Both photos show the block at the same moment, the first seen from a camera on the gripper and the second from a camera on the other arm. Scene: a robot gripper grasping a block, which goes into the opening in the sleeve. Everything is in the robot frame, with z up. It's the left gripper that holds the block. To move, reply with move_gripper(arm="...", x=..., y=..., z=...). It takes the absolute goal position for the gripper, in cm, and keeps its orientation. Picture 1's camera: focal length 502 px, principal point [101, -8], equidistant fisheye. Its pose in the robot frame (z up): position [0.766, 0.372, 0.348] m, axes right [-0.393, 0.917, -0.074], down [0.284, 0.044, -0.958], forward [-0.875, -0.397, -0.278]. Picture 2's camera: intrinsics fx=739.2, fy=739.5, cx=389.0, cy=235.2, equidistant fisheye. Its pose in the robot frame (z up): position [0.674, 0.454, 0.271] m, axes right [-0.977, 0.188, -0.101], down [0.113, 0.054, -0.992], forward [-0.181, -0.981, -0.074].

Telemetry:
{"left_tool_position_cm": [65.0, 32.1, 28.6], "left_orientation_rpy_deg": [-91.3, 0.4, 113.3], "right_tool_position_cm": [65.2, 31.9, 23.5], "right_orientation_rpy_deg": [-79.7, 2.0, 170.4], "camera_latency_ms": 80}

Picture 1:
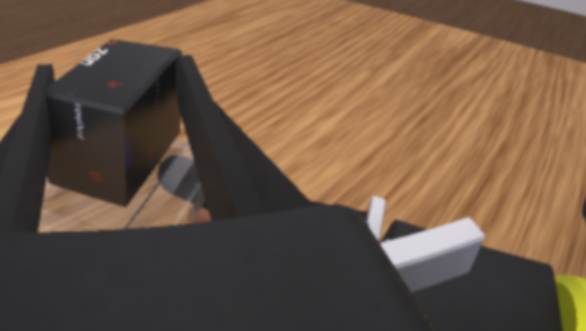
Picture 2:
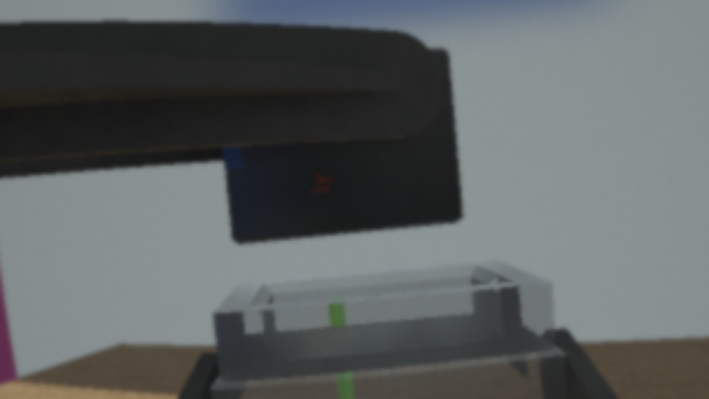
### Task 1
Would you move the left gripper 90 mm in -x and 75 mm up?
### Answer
move_gripper(arm="left", x=56.0, y=32.1, z=36.1)
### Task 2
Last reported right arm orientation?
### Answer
[-79.7, 2.0, 170.4]
